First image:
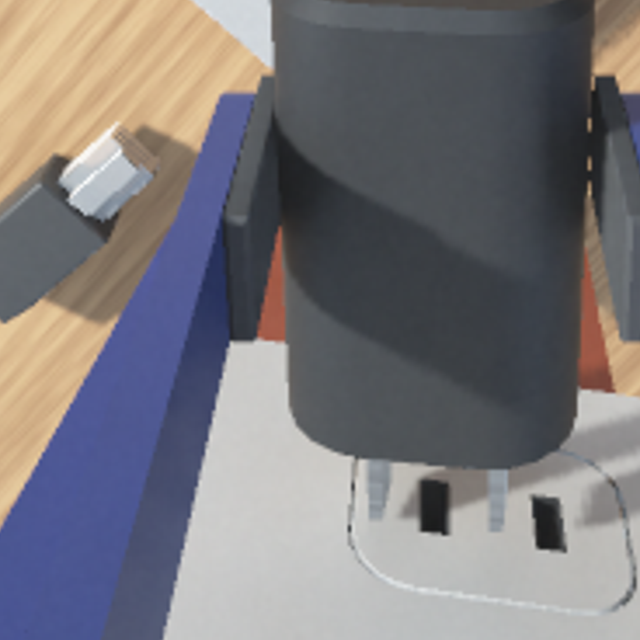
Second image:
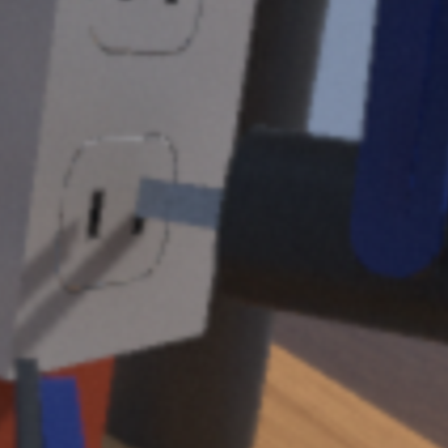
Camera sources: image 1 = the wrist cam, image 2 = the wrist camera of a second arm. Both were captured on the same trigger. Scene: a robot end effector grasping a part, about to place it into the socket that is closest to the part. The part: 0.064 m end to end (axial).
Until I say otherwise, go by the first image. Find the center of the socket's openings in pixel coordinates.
(491, 514)
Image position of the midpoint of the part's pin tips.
(438, 506)
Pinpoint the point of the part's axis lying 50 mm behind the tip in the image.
(439, 87)
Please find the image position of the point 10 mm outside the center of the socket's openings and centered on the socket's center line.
(509, 438)
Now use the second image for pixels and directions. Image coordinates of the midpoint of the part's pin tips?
(153, 197)
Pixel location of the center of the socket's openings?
(118, 212)
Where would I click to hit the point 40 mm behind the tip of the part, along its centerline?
(394, 238)
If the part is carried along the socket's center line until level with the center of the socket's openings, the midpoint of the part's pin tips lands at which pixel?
(142, 195)
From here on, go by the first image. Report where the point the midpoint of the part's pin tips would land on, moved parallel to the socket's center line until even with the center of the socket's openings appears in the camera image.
(435, 522)
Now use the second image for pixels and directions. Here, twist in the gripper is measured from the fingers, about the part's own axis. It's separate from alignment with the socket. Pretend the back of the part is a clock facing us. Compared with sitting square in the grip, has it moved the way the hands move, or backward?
It has moved the way the hands move, 7°.
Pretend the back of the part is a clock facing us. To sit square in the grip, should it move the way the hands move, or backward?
It should move backward, 7°.
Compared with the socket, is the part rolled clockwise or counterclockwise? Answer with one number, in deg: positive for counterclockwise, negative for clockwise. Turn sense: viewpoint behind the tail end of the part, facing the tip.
-7
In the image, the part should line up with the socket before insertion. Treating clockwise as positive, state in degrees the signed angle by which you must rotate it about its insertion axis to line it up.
-7°
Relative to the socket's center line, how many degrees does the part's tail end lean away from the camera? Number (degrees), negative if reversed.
10
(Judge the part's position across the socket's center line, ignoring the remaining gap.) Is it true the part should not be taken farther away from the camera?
Yes
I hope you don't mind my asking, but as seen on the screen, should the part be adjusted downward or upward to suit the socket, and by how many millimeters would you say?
Downward, 3.7 mm
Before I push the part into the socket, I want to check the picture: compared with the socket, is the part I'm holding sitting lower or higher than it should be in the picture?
higher
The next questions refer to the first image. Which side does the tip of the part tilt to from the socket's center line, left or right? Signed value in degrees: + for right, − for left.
10
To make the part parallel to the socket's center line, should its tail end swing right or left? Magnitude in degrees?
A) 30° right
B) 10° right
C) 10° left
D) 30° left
B
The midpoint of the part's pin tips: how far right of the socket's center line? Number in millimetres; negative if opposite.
-5.7
